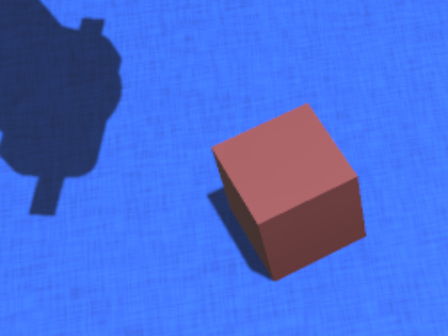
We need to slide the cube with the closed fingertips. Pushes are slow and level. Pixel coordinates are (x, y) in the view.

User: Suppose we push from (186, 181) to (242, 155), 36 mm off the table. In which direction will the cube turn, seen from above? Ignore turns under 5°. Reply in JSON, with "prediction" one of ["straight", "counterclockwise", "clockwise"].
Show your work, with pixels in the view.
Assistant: In the view, it goes mostly right.
The center of mass is at (290, 192). Projected to the push's height, it's at (287, 179).
The push's line passes above the center of mass.
Pushing right, above the center of mass, turns it clockwise.
Answer: {"prediction": "clockwise"}
